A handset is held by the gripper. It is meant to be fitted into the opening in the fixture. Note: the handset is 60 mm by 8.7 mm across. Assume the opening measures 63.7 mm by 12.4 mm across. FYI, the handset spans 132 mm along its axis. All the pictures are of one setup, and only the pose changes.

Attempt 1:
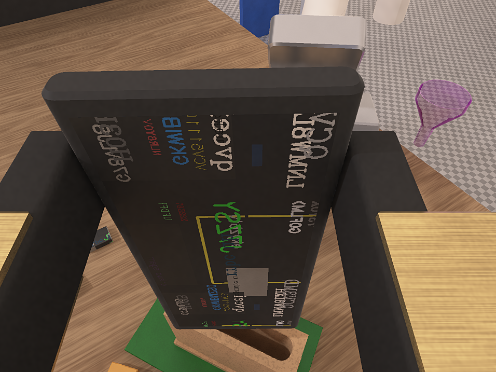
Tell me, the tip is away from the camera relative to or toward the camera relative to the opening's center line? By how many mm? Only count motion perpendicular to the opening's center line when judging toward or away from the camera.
Toward, 3.8 mm

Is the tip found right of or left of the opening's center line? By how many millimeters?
Right, 0.7 mm

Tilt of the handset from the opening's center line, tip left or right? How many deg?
Right, 1.2°
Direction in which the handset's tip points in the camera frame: [0.02, 0.64, 0.77]

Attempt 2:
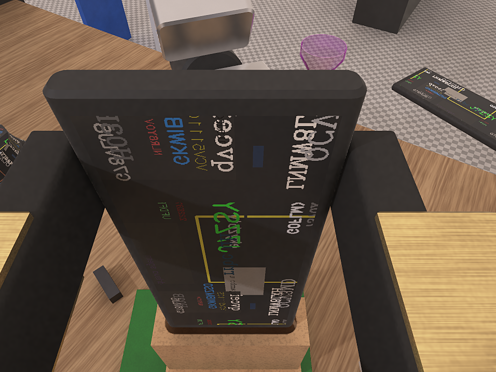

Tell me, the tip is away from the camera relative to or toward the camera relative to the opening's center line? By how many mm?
0.0 mm

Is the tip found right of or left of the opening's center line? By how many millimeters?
0.0 mm

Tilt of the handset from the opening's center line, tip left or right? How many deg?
0.0°
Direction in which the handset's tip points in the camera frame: [0.00, 0.64, 0.77]

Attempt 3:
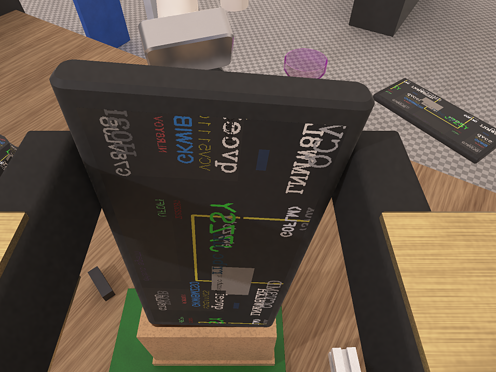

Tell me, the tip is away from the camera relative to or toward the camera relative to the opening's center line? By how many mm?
Toward, 9.5 mm

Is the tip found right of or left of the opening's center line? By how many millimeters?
Right, 1.5 mm

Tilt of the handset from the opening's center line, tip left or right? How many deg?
Left, 4.7°
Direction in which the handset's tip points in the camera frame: [-0.09, 0.63, 0.77]

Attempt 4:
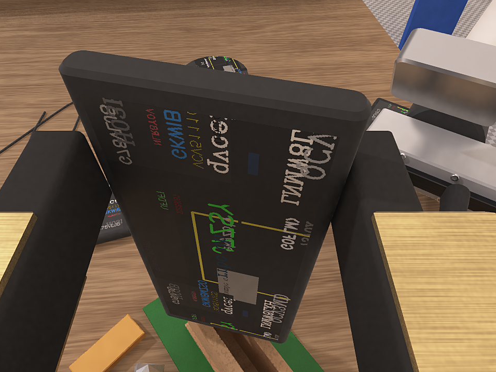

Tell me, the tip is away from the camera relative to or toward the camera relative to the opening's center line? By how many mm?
Away, 7.0 mm

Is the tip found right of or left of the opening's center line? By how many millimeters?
Left, 4.9 mm

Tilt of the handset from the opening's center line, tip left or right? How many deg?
Left, 0.9°
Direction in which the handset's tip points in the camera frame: [-0.02, 0.64, 0.76]

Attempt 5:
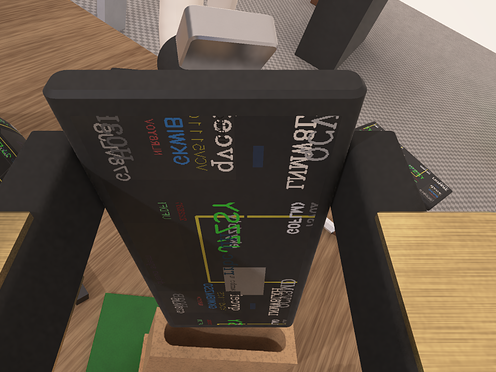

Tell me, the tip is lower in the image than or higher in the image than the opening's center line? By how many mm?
Higher, 3.2 mm

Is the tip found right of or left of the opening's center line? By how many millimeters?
Left, 2.8 mm

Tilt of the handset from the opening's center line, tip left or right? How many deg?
Right, 17.7°
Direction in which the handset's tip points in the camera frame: [0.00, 0.64, 0.77]

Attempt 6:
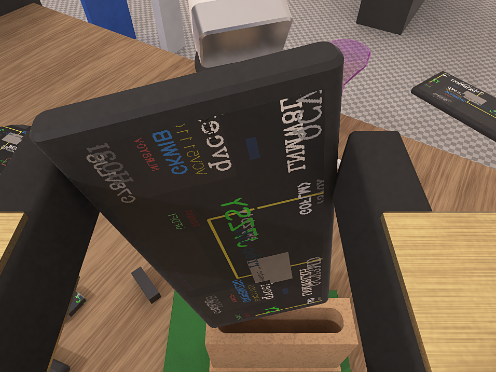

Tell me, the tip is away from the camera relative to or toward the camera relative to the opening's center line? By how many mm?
Away, 1.3 mm

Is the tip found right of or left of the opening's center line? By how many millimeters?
Left, 7.2 mm

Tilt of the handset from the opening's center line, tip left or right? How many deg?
Right, 8.8°
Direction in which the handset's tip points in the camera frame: [0.17, 0.59, 0.79]

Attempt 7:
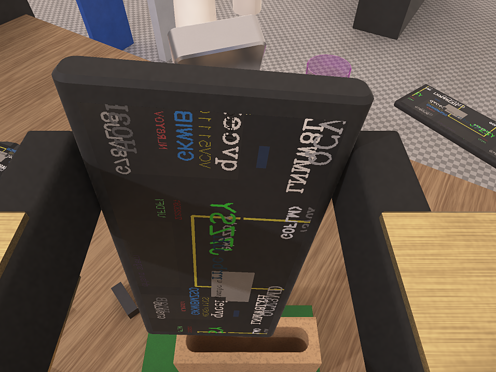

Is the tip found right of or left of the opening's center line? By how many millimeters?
Left, 17.1 mm

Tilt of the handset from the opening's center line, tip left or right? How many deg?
Left, 5.3°
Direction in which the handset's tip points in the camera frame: [-0.09, 0.66, 0.74]

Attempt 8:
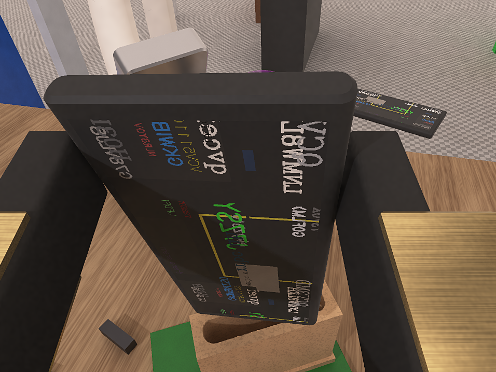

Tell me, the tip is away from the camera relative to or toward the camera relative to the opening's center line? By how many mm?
Toward, 1.7 mm

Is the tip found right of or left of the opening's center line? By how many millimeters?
Left, 5.3 mm

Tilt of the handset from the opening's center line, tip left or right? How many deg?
Right, 3.8°
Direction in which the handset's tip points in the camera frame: [0.11, 0.61, 0.79]
